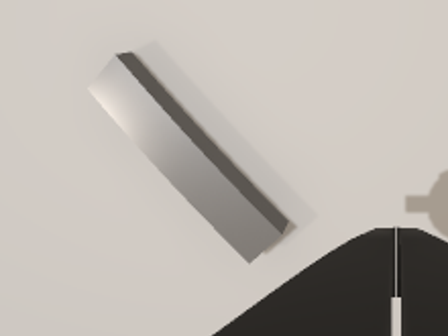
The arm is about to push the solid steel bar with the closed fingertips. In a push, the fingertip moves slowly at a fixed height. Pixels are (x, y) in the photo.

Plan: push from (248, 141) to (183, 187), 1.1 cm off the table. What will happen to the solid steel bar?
It slides, and turns clockwise by about 30° (seen from above).
